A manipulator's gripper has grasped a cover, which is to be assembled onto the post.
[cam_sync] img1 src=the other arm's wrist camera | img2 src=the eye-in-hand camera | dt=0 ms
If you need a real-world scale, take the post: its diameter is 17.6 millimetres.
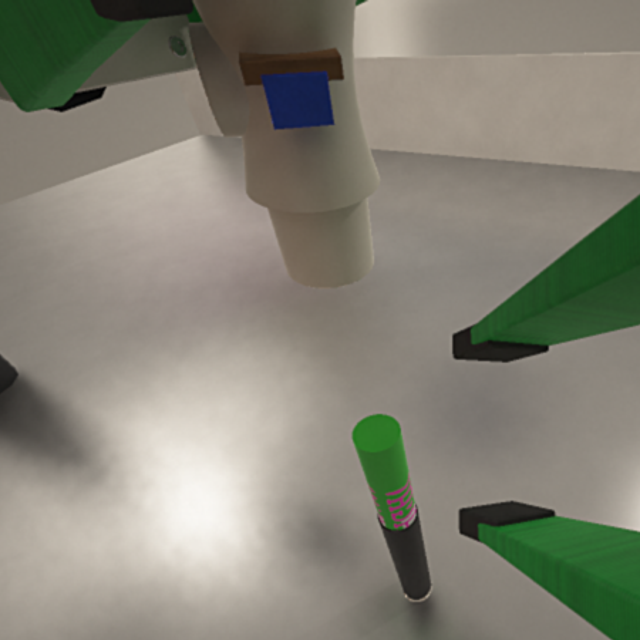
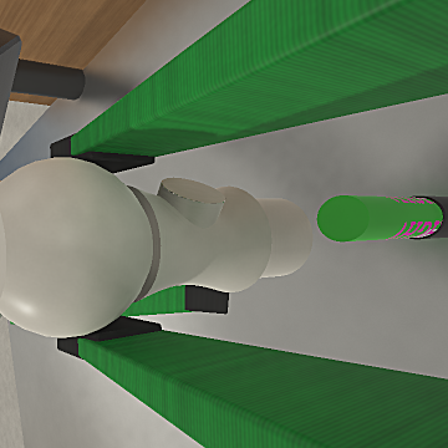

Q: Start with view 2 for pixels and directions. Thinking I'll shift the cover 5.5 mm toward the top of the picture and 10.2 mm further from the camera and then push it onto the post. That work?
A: No. Swing the cover's back end 6° nearer to the camera, pivoting on its leading end. Then make that move, and push it straight on.
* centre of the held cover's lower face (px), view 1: (330, 263)
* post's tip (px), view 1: (376, 432)
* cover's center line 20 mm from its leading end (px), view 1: (313, 180)
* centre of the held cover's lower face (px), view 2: (274, 237)
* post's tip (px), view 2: (341, 218)
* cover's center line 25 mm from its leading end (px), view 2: (209, 240)
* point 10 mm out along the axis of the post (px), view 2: (326, 218)
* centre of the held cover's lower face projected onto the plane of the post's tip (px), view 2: (374, 232)
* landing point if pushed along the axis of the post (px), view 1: (369, 410)
